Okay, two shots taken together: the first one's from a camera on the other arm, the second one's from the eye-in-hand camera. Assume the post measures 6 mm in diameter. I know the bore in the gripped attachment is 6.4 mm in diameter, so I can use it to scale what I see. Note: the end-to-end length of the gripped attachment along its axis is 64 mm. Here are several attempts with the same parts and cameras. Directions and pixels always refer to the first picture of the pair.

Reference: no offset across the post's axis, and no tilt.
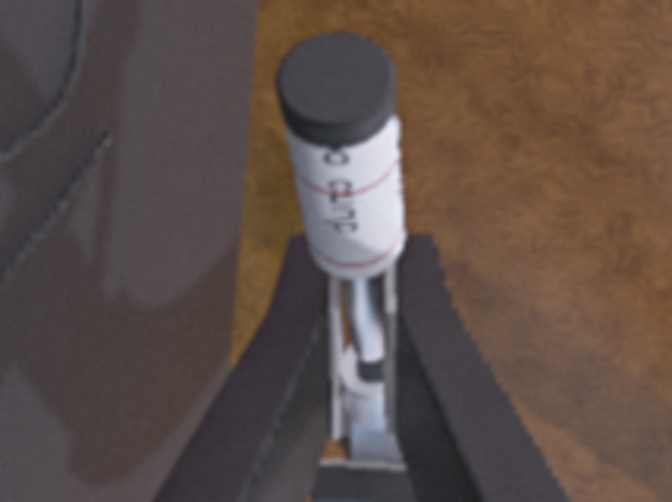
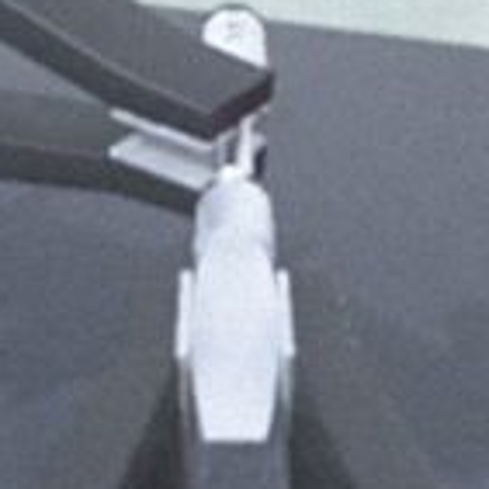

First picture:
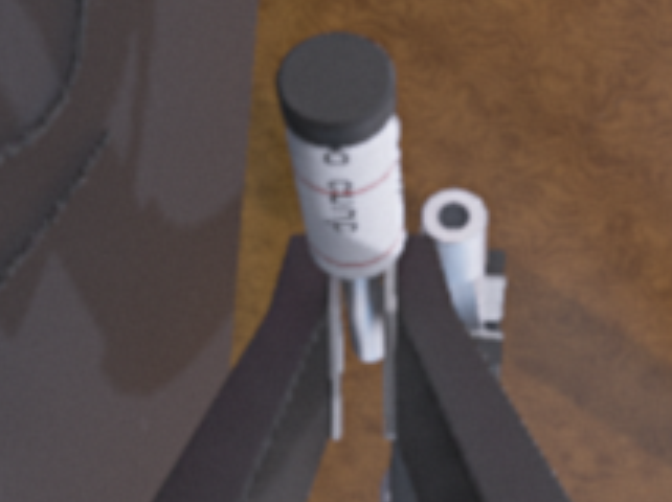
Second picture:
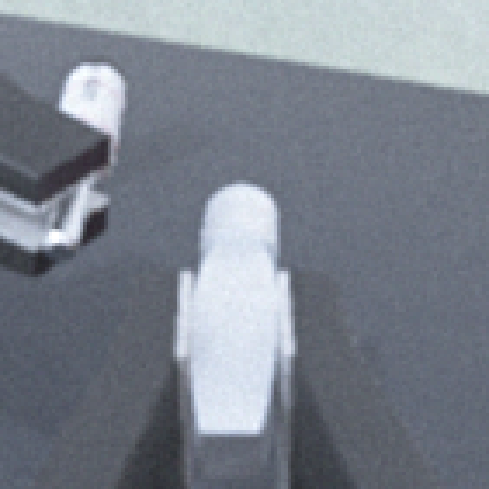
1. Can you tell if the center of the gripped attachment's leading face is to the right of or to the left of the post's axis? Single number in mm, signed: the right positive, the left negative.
+15
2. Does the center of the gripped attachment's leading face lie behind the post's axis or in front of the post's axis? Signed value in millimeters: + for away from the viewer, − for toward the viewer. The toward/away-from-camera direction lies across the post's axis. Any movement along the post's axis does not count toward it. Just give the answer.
+30
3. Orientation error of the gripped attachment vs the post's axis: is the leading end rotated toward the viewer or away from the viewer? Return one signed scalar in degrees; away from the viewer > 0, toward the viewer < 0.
+2
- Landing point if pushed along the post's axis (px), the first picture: (454, 188)
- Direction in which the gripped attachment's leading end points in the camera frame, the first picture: [-0.09, -0.52, -0.85]
